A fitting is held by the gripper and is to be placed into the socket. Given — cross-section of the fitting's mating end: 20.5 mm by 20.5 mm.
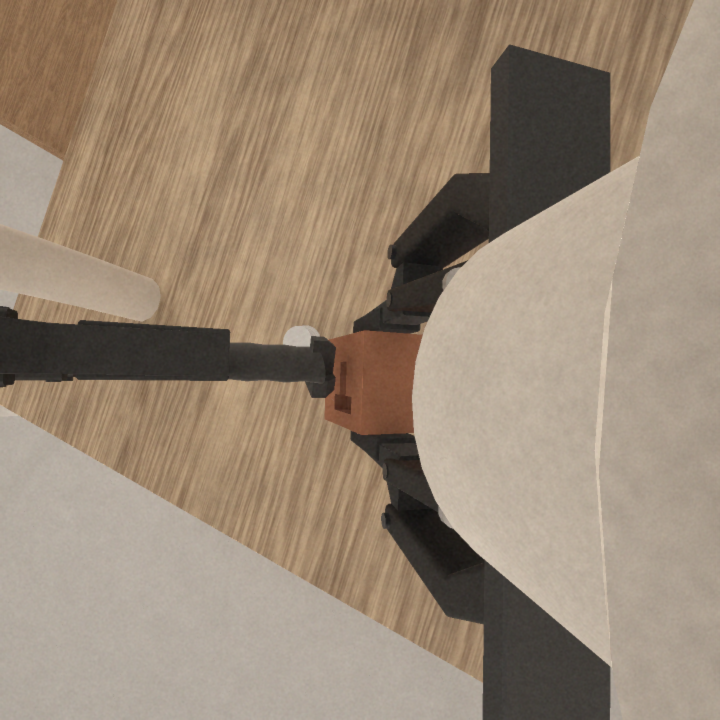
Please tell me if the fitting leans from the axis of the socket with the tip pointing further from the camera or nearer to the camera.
Nearer

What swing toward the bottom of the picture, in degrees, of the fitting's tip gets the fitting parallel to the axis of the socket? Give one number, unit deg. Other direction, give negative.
-1

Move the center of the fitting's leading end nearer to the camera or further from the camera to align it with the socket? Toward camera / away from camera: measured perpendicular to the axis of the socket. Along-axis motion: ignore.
Further

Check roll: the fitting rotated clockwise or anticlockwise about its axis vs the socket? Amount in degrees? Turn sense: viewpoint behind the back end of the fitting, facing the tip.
18° clockwise

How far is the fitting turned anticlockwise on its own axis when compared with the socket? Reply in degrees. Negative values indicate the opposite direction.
-18
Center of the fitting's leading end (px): (332, 364)
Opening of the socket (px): (342, 386)
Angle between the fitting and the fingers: 7°
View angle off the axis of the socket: 71°
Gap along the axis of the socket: 6.3 mm
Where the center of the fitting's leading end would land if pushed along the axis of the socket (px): (347, 365)
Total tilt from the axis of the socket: 4°
